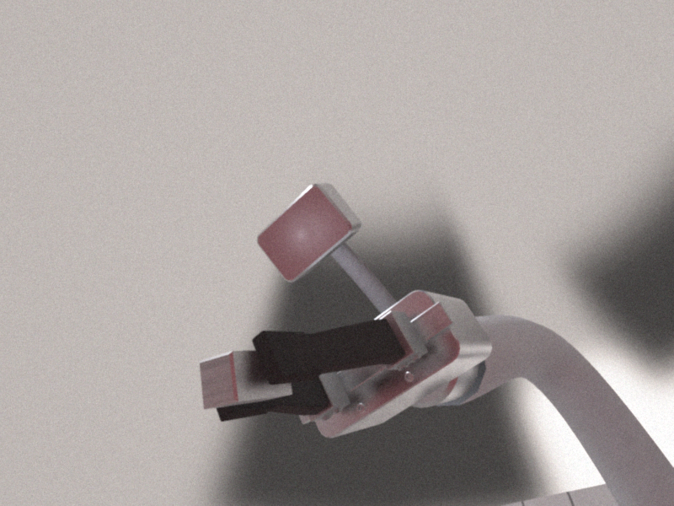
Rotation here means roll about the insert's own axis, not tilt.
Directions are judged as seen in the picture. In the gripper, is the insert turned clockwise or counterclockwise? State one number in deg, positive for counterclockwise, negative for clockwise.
-19
